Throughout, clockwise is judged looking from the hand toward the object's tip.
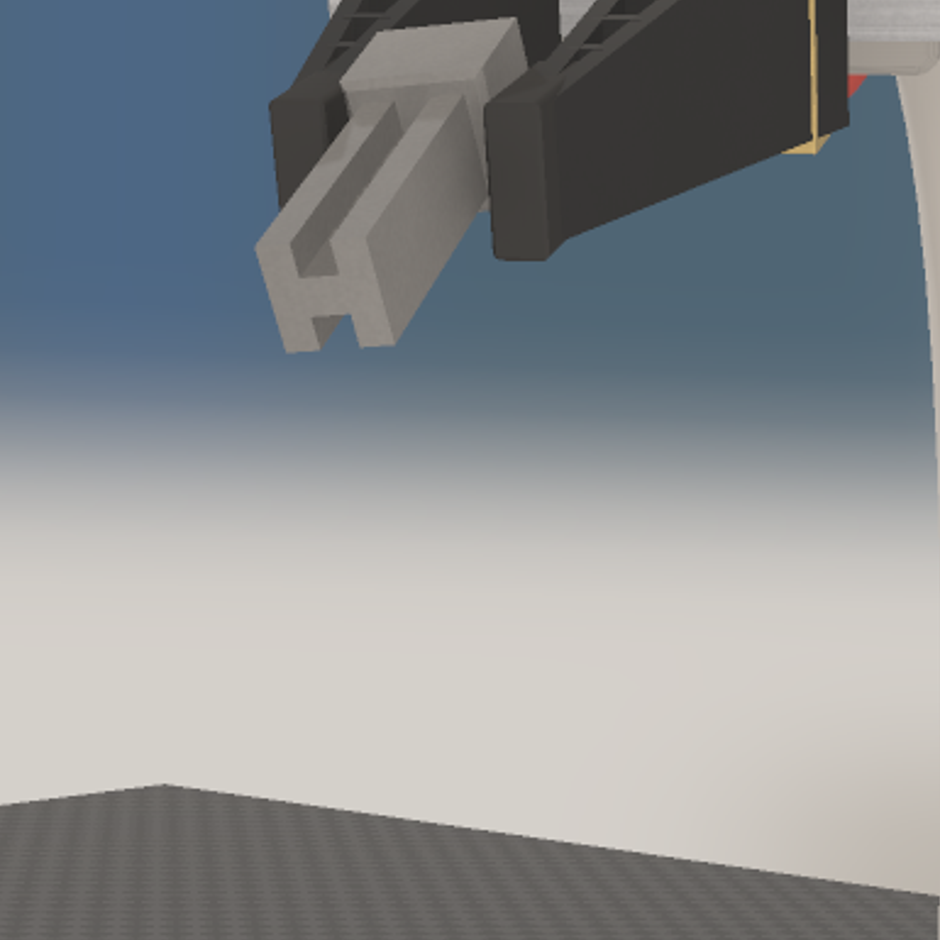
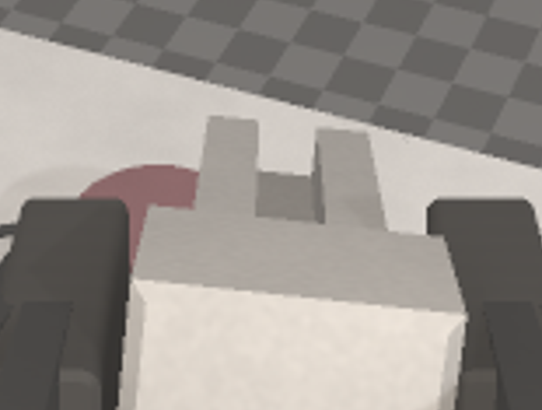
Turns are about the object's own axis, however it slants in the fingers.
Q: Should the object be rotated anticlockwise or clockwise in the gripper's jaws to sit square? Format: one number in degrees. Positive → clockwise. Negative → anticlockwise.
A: -6.4

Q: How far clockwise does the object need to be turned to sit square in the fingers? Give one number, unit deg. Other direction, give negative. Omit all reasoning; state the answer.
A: -6.4
